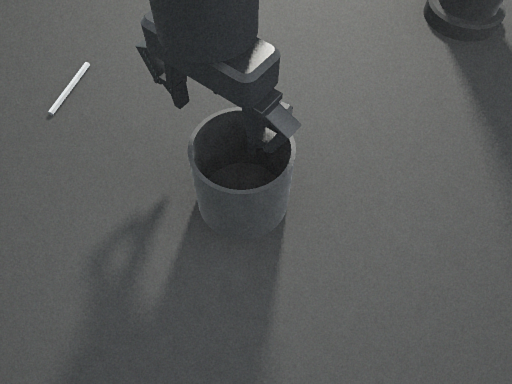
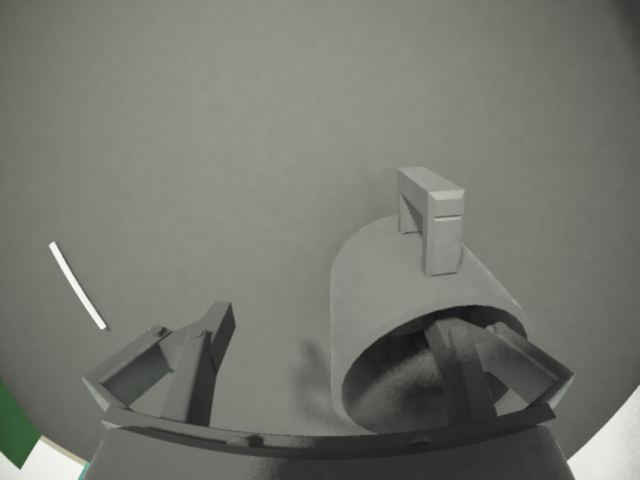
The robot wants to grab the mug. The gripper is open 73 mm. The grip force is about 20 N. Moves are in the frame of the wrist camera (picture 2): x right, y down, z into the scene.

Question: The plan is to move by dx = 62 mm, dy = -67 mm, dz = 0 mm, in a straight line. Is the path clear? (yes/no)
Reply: no
